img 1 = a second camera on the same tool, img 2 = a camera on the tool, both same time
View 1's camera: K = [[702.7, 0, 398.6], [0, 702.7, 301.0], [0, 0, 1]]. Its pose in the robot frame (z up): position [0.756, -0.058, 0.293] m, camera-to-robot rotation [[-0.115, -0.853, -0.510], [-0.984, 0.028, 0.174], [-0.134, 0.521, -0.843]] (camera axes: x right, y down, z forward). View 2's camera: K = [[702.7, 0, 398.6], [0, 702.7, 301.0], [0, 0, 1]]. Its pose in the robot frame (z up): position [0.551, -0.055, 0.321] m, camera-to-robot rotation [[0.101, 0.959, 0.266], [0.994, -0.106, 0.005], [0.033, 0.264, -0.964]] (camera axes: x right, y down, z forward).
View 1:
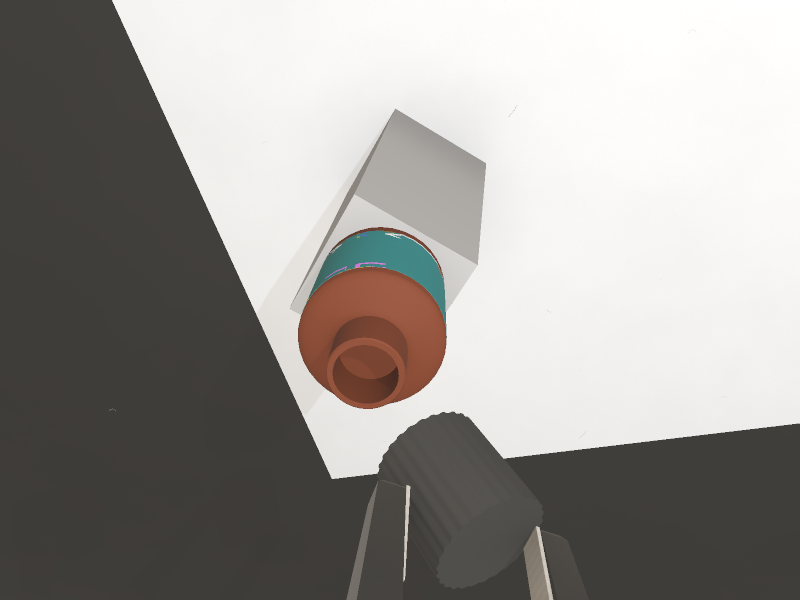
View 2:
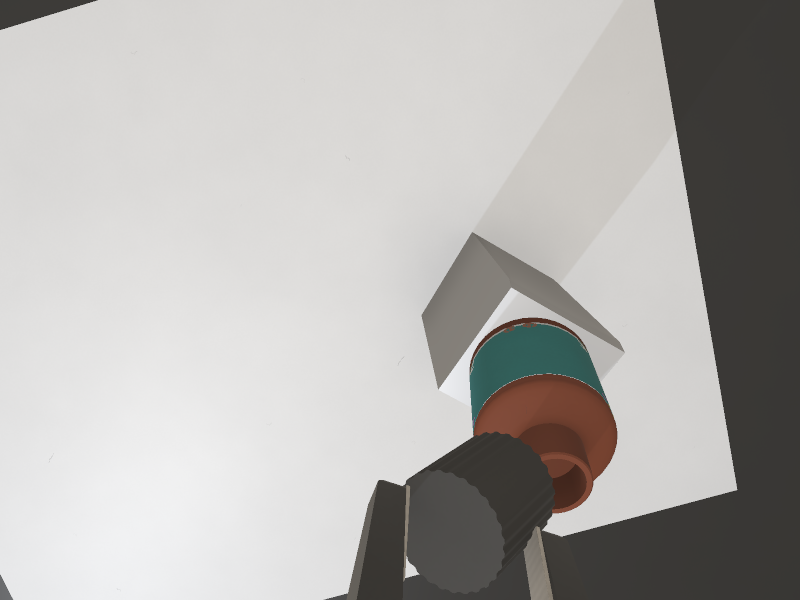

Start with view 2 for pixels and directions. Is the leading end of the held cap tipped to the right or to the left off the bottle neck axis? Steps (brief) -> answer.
Leading end at [502, 485]
20 mm back along its center line: [461, 518]
If it were straight, that would be at [509, 546]
The difference has a component of 42.1 px to the left
At about 4.68 px/mm, that's 42.1 / 4.68 = 9.0 mm
Its tail end leans asin(9.0 / 20) = 27° that way, so its leading end points to the right
So: Right
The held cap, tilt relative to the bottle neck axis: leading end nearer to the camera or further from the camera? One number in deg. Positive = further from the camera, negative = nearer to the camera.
20
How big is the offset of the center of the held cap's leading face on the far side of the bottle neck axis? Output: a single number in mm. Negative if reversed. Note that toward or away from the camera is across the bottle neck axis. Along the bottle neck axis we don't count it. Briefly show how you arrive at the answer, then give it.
View 2: leading end at [502, 485], bottle neck at [554, 484]
View 1: leading end at [427, 455], bottle neck at [365, 374]
Let g be the gap along the axis, d the offset away from view 2's camera, and s the offset to the right in view 2
s ≈ -13.0 mm
In view 2 it looks -1.8 mm out along the axis: 0.64 g + 0.77 d + 0.04 s = -1.8
In view 1 it looks 16.1 mm out along the axis: 0.49 g - 0.81 d + 0.33 s = 16.1
Solving: g = 16.4 mm, d = -15.3 mm
So: -15.3
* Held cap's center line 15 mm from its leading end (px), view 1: [461, 502]
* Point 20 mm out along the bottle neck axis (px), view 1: [357, 417]
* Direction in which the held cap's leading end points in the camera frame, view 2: [0.55, -0.14, 0.82]
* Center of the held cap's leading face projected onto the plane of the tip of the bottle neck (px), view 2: [497, 444]
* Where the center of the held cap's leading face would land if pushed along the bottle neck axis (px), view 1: [428, 418]
